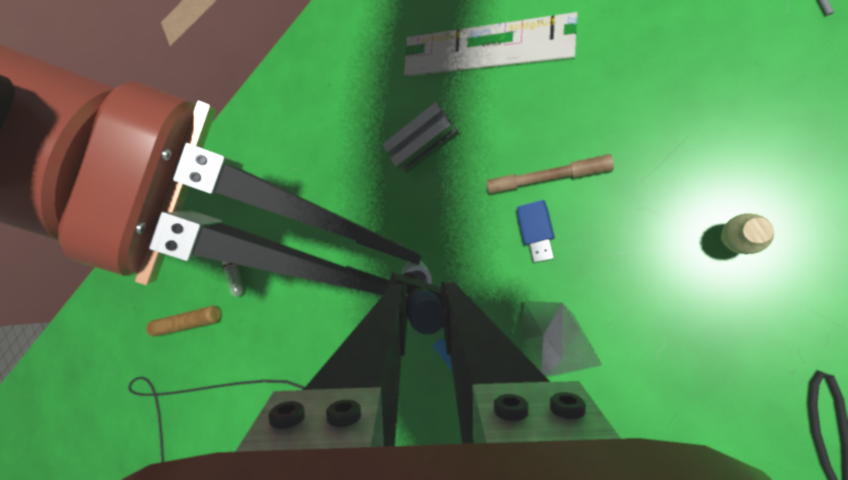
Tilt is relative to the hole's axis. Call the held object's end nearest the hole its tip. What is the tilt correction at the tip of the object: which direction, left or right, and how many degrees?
Right, 7°

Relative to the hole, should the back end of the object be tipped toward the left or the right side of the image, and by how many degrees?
Toward the left side, 7 degrees

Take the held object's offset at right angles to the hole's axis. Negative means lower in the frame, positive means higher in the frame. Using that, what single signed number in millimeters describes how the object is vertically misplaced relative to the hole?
+2 mm

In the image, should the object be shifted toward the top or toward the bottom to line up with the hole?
Toward the bottom

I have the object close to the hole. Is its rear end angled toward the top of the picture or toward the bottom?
Bottom

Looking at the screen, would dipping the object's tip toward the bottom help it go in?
Yes

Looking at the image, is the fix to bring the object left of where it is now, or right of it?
The fix is to bring it right.

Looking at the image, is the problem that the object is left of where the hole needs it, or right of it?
It's left of it.
